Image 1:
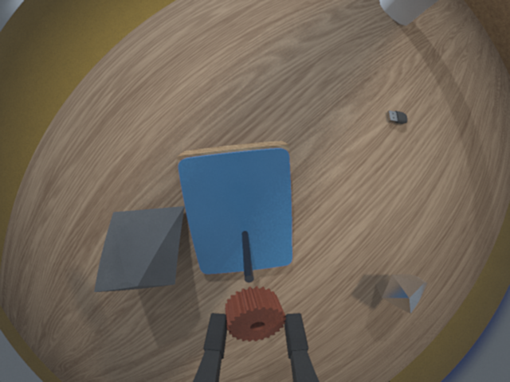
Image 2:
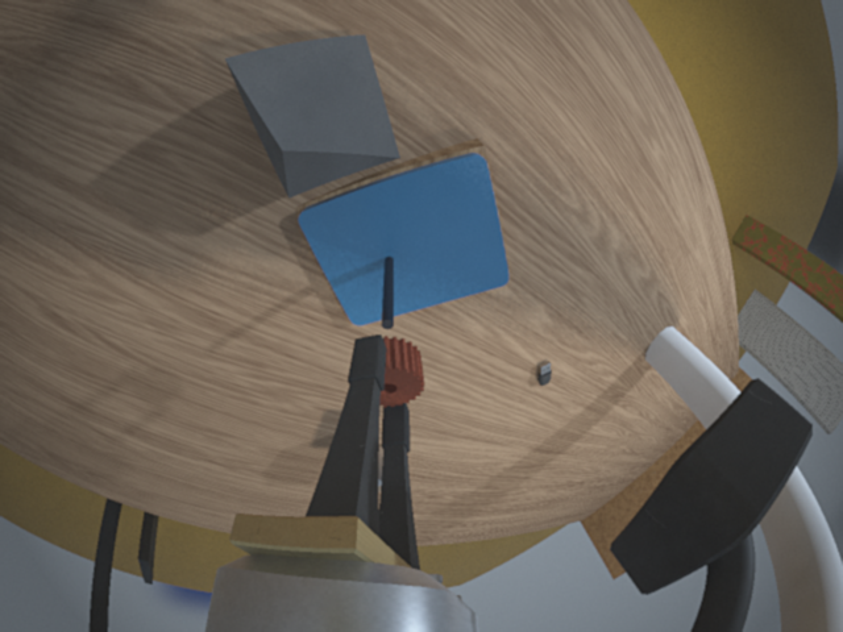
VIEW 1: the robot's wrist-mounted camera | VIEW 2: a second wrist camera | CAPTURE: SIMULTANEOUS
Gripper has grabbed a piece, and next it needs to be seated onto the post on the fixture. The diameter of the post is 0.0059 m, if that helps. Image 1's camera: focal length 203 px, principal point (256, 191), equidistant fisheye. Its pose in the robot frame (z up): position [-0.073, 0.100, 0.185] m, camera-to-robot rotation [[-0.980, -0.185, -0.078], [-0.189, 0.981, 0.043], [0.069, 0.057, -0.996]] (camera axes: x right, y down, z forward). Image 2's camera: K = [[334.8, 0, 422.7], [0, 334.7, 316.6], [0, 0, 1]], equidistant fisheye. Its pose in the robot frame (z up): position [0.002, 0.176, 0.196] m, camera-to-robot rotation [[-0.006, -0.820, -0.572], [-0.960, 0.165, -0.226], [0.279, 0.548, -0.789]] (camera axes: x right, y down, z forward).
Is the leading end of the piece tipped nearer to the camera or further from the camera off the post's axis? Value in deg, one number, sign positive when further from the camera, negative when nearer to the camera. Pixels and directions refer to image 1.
0

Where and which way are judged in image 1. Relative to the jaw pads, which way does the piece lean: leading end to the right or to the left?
Left

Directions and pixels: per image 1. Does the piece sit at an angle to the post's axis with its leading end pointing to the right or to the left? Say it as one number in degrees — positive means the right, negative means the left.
-7

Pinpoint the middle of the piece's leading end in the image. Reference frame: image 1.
(251, 305)

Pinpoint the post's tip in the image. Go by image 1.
(249, 279)

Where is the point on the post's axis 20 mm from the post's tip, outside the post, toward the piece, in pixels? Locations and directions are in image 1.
(251, 302)

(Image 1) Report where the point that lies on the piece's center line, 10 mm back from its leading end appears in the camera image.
(255, 319)

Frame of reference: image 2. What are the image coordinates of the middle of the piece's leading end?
(386, 358)

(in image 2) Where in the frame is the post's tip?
(387, 324)

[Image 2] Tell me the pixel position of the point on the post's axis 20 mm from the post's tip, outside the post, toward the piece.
(387, 355)

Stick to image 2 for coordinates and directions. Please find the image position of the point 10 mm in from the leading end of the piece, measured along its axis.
(387, 379)

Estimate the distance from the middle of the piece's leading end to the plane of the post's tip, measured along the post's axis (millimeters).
21.9 mm

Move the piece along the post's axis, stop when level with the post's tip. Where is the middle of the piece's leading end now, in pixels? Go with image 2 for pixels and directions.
(387, 324)

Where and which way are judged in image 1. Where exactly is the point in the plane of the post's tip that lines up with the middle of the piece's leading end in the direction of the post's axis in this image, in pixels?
(249, 279)

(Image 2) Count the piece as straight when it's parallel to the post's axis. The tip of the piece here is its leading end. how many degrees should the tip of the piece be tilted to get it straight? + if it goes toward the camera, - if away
-6°
